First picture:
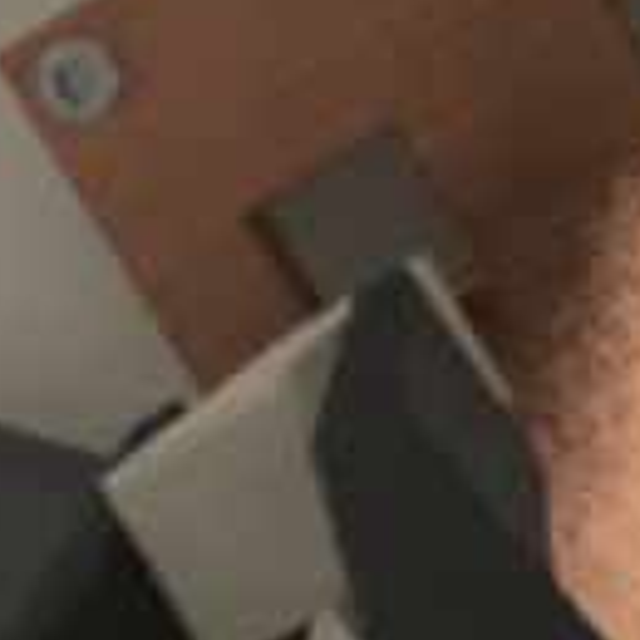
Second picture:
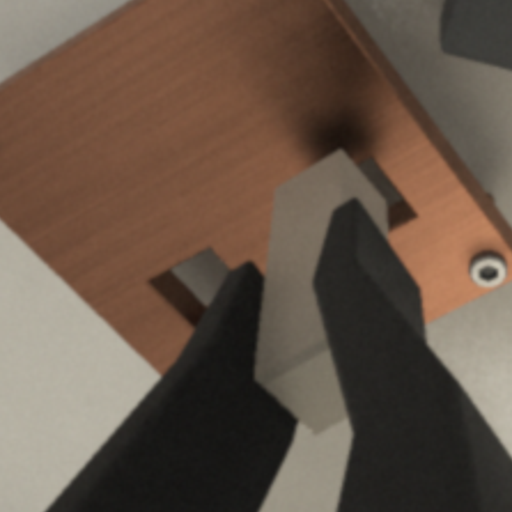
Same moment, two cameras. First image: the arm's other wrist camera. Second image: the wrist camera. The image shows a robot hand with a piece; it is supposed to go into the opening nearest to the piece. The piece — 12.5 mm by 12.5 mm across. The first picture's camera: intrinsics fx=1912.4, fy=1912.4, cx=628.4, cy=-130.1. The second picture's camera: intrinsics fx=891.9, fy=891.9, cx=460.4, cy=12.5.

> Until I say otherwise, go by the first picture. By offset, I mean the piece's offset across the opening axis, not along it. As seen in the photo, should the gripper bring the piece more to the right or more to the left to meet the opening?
It should bring it more to the left.
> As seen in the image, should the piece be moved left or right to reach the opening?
Left
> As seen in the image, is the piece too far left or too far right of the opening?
Too far right
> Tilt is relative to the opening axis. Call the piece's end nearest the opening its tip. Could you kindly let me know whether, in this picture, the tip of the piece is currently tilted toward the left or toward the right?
The tip is tilted toward the right.
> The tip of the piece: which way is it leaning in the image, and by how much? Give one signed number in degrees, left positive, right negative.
-5°
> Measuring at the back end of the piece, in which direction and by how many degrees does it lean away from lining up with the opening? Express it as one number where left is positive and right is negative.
+5°
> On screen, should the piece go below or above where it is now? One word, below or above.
above
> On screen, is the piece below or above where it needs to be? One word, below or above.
below
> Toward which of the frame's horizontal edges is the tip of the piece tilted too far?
Toward the bottom edge
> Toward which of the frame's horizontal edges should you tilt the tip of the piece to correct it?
Toward the top edge
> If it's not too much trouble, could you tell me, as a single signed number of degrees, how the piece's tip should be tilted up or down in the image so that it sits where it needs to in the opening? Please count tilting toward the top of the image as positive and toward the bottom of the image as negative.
+2°
